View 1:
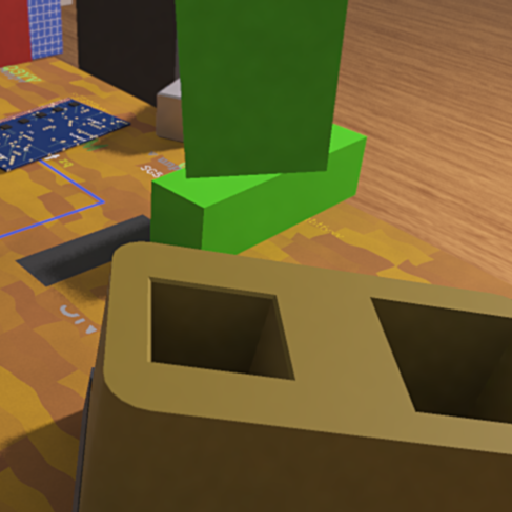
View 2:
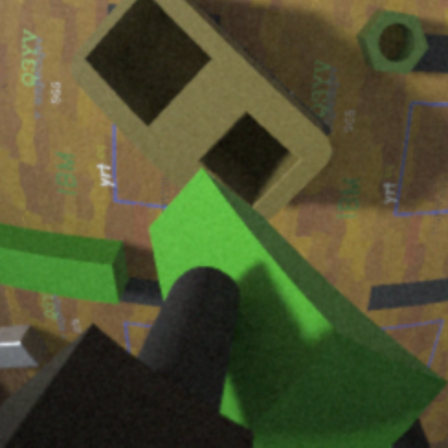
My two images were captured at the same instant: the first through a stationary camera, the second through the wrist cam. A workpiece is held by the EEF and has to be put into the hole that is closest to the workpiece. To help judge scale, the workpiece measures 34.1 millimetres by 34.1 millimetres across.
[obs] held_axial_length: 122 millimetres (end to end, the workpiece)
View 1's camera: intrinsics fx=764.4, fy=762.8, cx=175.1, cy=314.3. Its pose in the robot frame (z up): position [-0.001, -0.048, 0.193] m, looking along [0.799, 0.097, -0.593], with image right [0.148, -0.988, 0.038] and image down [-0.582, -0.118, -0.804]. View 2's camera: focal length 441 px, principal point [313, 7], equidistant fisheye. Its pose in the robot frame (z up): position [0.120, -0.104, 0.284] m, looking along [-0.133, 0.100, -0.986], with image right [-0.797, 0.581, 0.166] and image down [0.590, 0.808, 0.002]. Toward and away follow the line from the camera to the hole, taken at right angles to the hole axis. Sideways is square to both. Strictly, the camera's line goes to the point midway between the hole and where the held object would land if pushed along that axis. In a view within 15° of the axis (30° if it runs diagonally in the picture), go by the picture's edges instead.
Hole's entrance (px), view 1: [217, 325]
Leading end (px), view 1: [250, 130]
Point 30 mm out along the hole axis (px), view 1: [243, 230]
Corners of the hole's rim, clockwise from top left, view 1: [151, 278], [273, 296], [291, 377], [151, 359]
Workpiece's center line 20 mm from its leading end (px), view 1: [252, 62]
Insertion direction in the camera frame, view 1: [-0.18, 0.79, 0.58]
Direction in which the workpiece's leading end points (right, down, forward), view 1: [0.06, 0.62, 0.78]
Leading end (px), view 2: [206, 222]
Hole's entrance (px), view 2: [249, 160]
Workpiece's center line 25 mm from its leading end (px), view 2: [219, 245]
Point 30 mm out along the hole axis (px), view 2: [243, 177]
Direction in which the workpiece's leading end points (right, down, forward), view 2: [-0.40, 0.11, 0.91]
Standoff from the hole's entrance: 47.3 mm
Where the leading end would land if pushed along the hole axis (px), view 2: [222, 188]
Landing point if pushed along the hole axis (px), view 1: [211, 281]

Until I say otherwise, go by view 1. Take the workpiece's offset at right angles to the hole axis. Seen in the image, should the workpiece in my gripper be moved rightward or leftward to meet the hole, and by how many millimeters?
Rightward, 4.8 mm

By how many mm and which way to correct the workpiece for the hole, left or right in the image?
4.8 mm right

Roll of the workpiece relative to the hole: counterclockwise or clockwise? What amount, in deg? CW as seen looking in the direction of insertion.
1° counterclockwise

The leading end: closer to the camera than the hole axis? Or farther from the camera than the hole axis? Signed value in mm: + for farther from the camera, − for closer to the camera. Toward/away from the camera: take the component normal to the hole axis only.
20.7

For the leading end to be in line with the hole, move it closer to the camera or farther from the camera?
Closer

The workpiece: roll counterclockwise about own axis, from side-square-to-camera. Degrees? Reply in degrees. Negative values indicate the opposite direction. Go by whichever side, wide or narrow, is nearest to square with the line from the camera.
5

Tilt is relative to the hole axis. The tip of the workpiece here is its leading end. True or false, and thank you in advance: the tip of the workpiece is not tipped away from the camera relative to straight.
False

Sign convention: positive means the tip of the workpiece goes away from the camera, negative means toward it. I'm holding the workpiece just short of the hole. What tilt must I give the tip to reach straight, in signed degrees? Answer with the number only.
-18

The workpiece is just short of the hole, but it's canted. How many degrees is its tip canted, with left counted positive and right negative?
-10°

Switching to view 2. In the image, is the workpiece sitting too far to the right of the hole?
No

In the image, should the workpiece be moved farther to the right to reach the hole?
Yes

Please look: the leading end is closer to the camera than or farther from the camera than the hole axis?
Farther

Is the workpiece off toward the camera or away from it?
away

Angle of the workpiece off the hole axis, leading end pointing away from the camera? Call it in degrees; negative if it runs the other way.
9

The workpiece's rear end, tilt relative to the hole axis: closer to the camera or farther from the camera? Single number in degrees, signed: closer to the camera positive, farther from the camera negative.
9
